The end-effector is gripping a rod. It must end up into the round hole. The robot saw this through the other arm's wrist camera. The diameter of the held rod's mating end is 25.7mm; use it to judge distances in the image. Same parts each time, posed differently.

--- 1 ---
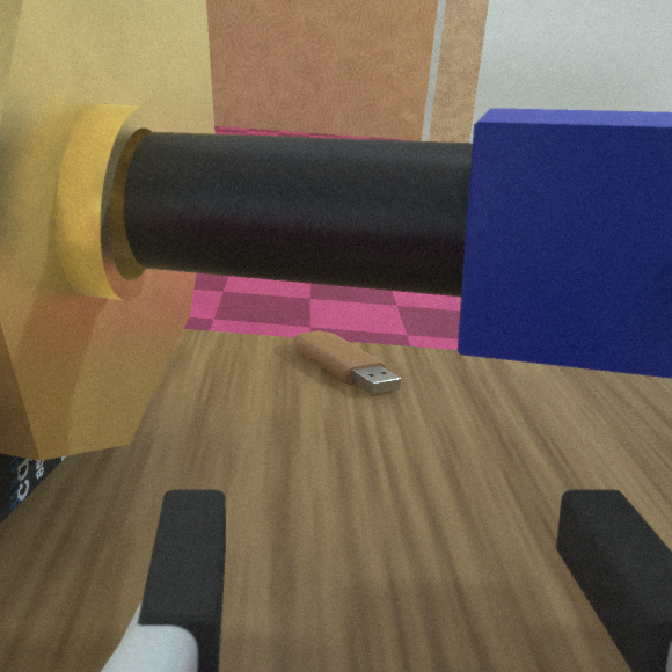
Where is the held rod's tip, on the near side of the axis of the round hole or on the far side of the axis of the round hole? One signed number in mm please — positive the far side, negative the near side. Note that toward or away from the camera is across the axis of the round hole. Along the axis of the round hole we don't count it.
0.0
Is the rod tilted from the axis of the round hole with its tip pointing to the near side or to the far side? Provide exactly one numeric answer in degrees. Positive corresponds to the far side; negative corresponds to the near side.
+5.6
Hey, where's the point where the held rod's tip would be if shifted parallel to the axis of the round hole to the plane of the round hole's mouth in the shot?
(139, 199)
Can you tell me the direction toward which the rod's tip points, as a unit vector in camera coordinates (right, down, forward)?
[-0.95, -0.09, 0.30]

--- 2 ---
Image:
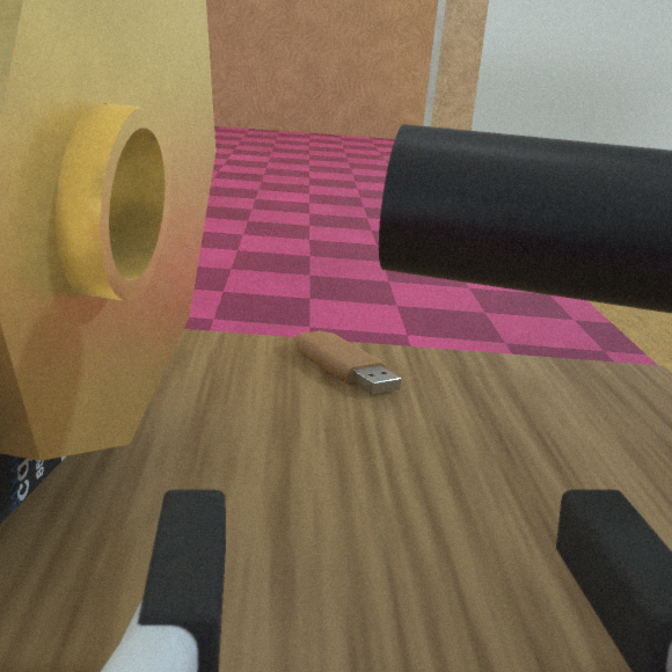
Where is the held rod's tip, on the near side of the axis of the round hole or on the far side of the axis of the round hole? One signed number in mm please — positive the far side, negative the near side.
-0.6
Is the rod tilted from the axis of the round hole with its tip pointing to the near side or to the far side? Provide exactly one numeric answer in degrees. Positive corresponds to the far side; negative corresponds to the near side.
+5.6
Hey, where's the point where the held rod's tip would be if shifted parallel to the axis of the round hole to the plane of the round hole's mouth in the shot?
(141, 171)
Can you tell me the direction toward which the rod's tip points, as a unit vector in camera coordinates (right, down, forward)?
[-0.94, -0.15, 0.30]

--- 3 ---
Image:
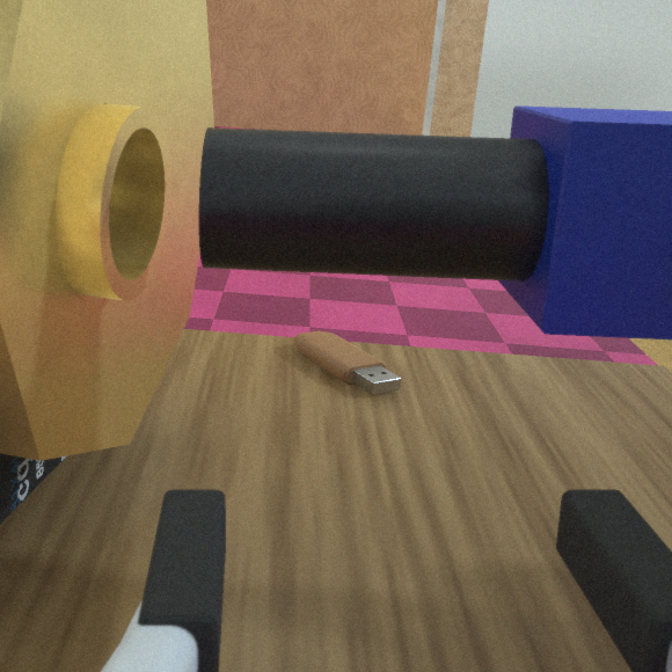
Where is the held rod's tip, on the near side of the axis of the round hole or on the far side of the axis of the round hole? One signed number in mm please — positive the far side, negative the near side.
-1.2
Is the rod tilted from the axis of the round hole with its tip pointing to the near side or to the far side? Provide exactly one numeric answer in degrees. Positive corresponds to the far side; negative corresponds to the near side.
-10.1
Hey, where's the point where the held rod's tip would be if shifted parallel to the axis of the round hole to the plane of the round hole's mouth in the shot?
(138, 190)
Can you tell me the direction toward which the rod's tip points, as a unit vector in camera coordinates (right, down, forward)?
[-1.00, -0.04, 0.04]

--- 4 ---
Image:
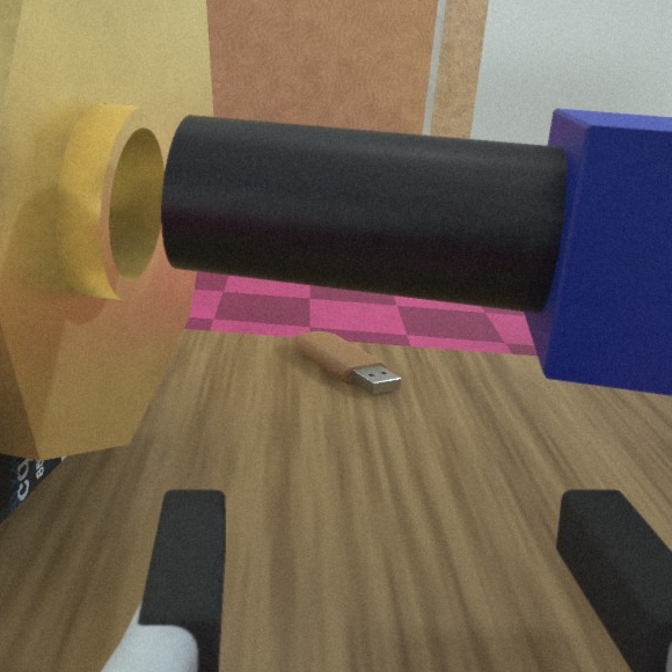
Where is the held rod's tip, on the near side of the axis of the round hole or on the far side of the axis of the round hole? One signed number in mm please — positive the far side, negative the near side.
-15.4
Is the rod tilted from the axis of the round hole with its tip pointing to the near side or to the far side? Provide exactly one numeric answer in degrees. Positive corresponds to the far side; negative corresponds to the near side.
-1.0
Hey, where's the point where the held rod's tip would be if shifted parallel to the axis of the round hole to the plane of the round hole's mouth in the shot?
(109, 184)
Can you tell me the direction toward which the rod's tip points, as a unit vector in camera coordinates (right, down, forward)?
[-0.97, -0.12, 0.19]

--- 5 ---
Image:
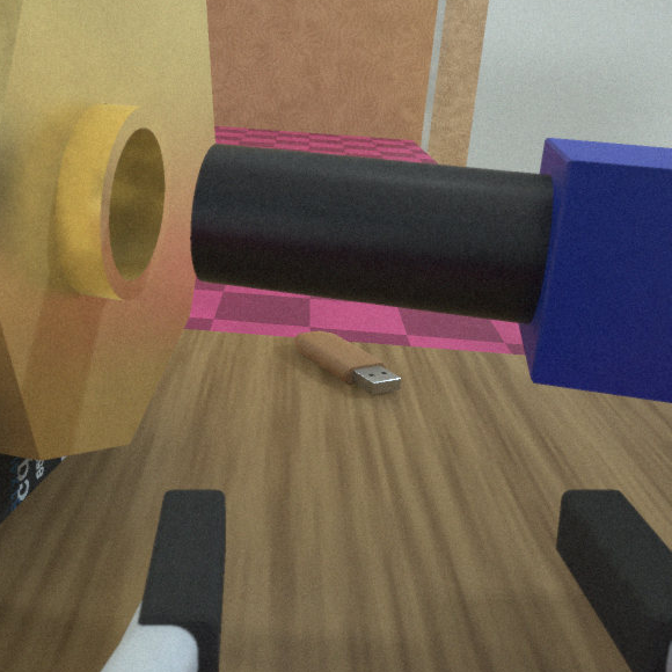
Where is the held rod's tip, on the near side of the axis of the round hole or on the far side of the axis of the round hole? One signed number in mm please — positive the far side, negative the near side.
0.0
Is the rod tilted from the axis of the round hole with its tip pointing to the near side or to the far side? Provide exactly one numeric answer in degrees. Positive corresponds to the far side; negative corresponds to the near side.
0.0
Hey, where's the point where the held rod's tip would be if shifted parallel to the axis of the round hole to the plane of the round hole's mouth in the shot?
(139, 205)
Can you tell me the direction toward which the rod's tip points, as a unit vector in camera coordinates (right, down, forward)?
[-0.97, -0.13, 0.21]

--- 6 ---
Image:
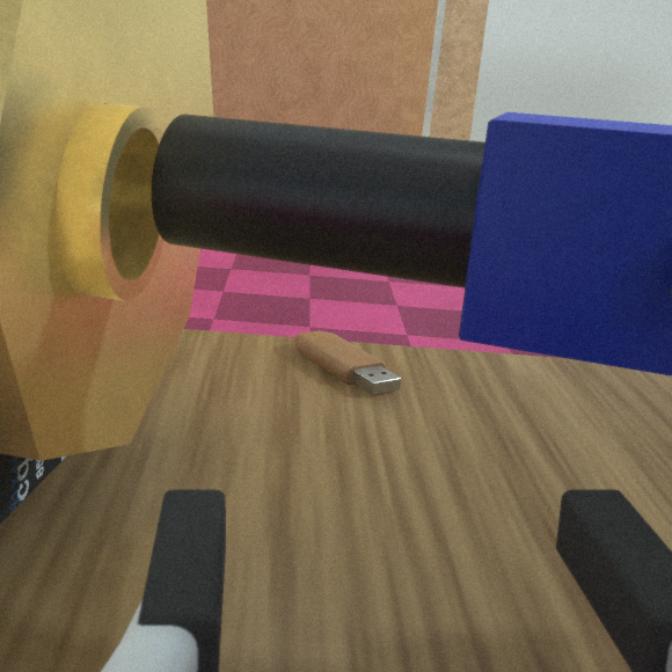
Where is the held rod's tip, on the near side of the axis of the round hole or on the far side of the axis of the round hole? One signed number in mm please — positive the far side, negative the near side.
+8.8
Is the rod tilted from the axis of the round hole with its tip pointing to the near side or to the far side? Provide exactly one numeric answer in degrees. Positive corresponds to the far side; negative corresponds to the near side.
+6.9
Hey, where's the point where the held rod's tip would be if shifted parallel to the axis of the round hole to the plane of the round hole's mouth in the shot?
(157, 177)
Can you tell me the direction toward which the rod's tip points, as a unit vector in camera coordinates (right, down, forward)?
[-0.94, -0.15, 0.32]

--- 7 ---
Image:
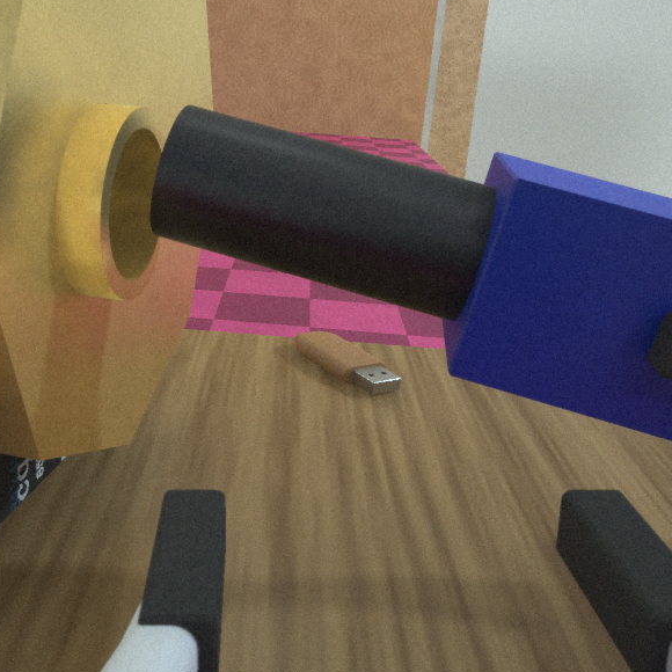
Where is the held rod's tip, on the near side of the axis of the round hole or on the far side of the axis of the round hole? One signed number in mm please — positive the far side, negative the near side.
+3.8
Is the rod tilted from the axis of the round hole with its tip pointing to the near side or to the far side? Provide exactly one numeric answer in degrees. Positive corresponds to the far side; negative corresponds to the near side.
-5.0
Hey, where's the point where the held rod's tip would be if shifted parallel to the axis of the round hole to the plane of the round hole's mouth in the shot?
(149, 168)
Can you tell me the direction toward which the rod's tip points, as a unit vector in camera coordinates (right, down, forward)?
[-0.95, -0.28, 0.10]

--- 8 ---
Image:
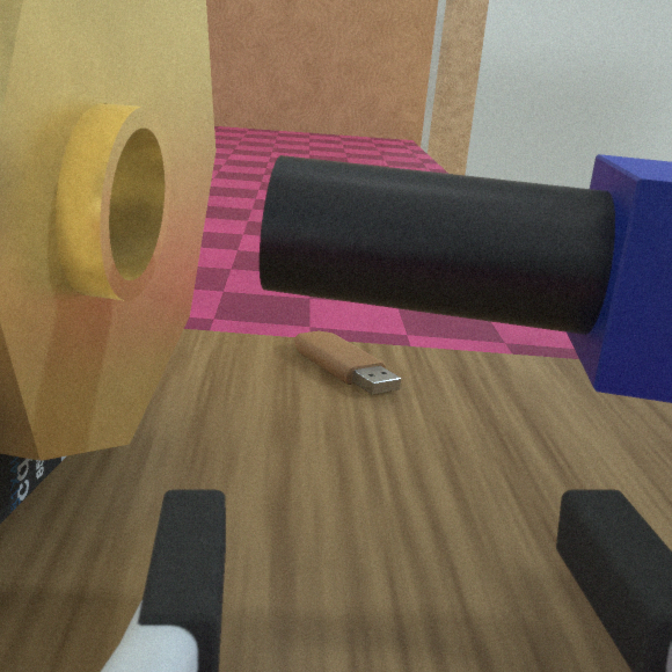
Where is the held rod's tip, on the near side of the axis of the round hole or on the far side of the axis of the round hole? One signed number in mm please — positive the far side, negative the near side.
+6.1
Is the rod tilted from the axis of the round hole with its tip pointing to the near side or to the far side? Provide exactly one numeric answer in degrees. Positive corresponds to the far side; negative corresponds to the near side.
-1.7
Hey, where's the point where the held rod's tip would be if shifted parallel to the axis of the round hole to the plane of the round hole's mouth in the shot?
(149, 209)
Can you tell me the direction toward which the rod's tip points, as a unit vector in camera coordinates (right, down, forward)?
[-0.98, -0.13, 0.18]
